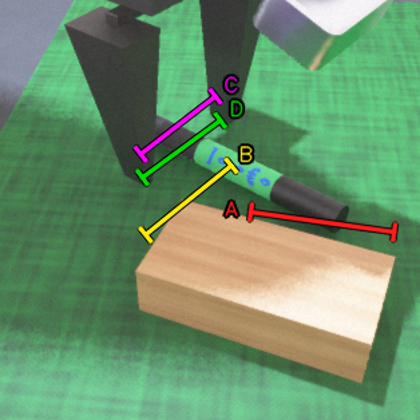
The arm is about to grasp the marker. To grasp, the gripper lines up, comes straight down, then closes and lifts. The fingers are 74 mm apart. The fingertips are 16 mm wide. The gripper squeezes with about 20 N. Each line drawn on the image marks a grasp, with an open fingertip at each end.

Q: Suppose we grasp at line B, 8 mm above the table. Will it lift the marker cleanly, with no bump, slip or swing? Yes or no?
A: No
